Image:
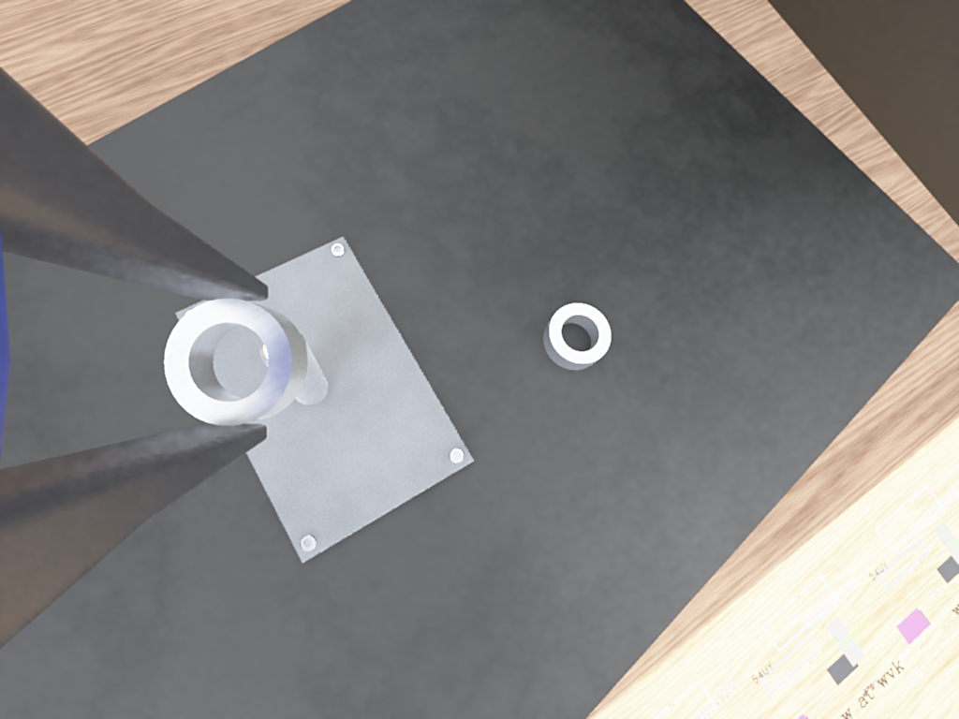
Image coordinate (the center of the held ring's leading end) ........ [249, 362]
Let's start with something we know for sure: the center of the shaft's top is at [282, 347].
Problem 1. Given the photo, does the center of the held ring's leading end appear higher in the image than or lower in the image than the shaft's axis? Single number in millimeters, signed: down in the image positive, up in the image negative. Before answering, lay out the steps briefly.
Bottom at [249, 362], shaft at [282, 347]
Gap along the axis ≈ 43.1 mm
Pushed straight on, it lands at [285, 398]
Its miss has a component of 51.9 px down in the image
Scale that way ≈ 3.1 px/mm
Offset = 51.9 / 3.1 = 16.7 mm
=> 16.7
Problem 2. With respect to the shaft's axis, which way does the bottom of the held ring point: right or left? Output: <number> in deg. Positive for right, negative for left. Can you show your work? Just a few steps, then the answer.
Bottom at [249, 362]
10 mm back along its center line: [231, 362]
If it were straight, that would be at [238, 350]
The difference has a component of 5.8 px left
At about 4.72 px/mm, that's 5.8 / 4.72 = 1.2 mm
Its rear end leans asin(1.2 / 10) = 7° that way, so its bottom points right
=> 7
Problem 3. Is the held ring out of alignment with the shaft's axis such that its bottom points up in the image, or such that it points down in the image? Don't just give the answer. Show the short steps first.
Bottom at [249, 362]
10 mm back along its center line: [231, 362]
If it were straight, that would be at [238, 350]
The difference has a component of 11.5 px down in the image
At about 4.37 px/mm, that's 11.5 / 4.37 = 2.6 mm
Its rear end leans asin(2.6 / 10) = 15° that way, so its bottom points up in the image
=> Up
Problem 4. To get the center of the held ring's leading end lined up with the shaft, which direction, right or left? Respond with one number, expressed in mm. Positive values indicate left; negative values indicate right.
2.3
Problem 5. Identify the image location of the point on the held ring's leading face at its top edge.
[250, 304]
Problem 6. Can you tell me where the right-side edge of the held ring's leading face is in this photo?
[308, 364]
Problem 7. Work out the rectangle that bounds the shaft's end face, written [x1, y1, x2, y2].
[263, 330, 300, 364]
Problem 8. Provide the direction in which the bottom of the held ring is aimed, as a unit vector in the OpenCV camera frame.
[0.00, 0.01, 1.00]
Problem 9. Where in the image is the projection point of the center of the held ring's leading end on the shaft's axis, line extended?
[247, 296]
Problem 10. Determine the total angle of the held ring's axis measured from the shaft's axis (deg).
17 deg
